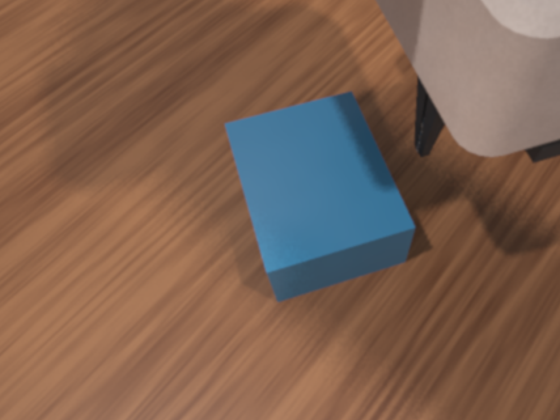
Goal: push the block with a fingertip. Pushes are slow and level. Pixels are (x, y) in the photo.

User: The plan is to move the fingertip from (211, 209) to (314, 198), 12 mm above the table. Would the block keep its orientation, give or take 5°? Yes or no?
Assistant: Yes

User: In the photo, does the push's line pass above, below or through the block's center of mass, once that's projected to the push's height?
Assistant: Through it

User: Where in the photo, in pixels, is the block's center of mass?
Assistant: (315, 193)

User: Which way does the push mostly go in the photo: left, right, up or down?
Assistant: right
